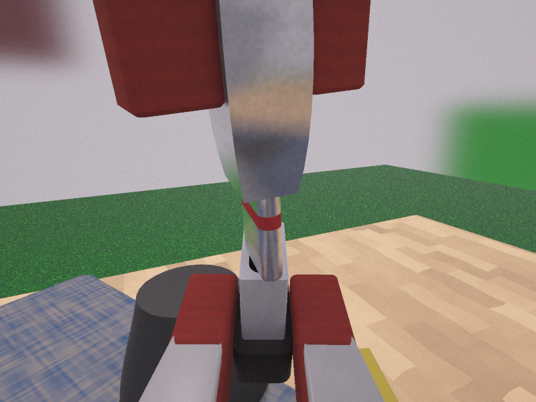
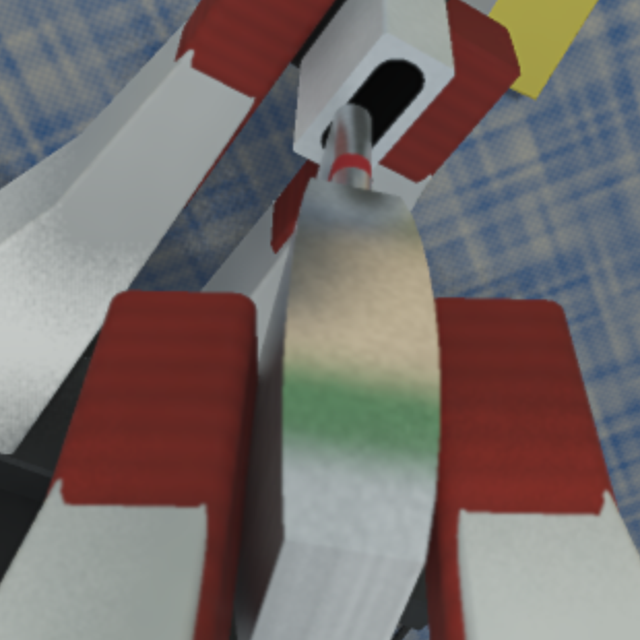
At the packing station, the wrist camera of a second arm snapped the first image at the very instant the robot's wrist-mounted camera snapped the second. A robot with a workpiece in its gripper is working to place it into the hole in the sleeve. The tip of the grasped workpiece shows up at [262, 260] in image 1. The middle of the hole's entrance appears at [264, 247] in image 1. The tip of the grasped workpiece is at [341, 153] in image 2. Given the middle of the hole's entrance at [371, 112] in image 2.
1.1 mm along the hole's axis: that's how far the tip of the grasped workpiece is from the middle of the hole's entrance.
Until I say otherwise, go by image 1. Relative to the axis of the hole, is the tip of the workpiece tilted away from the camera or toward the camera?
toward

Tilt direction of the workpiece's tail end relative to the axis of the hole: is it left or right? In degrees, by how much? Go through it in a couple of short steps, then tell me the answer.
Tip at [262, 260]
30 mm back along its center line: [248, 30]
If it were straight, that would be at [264, 30]
The difference has a component of 17.3 px left
At about 9.65 px/mm, that's 17.3 / 9.65 = 1.8 mm
Its tail end leans asin(1.8 / 30) = 3° that way, so its tip points right
Final answer: left, 3°

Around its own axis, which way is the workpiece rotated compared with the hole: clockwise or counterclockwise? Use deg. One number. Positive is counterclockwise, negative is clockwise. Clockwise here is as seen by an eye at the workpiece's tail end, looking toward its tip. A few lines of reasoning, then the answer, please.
Across its tip, its midline runs from [253, 263] to [272, 258]
Matched to the hole, that would run from [253, 261] to [272, 260]
So it's rolled about 19° counterclockwise
Final answer: 19

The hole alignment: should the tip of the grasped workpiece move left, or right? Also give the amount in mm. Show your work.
Tip at [262, 260], hole at [264, 247]
Gap along the axis ≈ 1.1 mm
Pushed straight in, it lands at [262, 266]
Its miss has a component of 1.0 px left
Scale that way ≈ 6.44 px/mm
Offset = 1.0 / 6.44 = 0.2 mm
Final answer: right, 0.2 mm

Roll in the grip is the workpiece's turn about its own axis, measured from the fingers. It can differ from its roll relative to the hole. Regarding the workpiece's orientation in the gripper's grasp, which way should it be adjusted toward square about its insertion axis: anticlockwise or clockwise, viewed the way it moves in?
Anticlockwise

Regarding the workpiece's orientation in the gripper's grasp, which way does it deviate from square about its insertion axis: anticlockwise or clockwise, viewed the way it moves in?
Clockwise

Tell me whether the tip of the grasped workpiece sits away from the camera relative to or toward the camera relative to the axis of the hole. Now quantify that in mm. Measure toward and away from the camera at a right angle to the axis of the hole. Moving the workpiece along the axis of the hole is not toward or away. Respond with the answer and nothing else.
toward, 4.5 mm

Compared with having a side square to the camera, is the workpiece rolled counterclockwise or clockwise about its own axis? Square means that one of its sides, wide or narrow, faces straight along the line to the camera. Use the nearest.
counterclockwise
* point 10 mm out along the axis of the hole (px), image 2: [372, 191]
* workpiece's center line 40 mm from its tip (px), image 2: [329, 588]
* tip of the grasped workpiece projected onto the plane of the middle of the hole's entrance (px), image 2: [341, 145]
